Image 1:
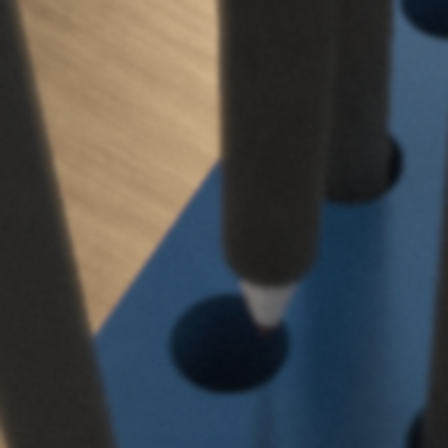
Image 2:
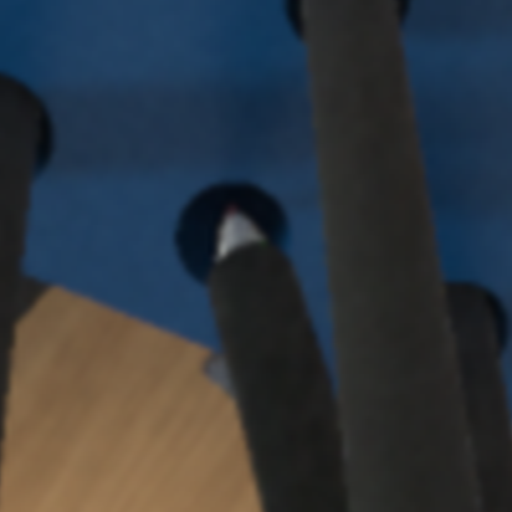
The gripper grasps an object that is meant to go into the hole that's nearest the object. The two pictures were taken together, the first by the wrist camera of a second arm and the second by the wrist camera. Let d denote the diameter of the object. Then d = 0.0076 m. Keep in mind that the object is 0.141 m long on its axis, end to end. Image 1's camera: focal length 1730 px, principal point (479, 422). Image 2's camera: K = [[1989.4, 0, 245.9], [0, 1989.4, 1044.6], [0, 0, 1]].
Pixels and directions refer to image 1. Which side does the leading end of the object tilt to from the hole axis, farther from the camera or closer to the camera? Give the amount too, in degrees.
Farther, 6°

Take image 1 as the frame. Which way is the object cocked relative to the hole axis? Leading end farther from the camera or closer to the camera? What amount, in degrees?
Farther, 6°

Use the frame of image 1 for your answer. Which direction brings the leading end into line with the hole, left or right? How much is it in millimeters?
Left, 3.3 mm

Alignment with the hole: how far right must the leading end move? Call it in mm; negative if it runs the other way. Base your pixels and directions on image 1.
-3.3

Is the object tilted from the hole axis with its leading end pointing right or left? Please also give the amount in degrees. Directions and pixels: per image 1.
Left, 2°
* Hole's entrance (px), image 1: (229, 343)
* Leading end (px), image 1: (267, 332)
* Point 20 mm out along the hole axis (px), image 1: (216, 203)
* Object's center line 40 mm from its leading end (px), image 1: (276, 58)
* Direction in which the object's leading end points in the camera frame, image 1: [-0.13, 0.40, 0.91]
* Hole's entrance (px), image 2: (233, 238)
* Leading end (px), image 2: (231, 211)
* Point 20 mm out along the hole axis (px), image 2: (236, 353)
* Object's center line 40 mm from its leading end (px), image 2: (295, 434)
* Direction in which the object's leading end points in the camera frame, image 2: [-0.12, -0.71, 0.69]
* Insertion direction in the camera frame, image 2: [-0.02, -0.75, 0.66]
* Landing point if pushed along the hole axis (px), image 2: (231, 202)
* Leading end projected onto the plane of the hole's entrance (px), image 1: (268, 343)
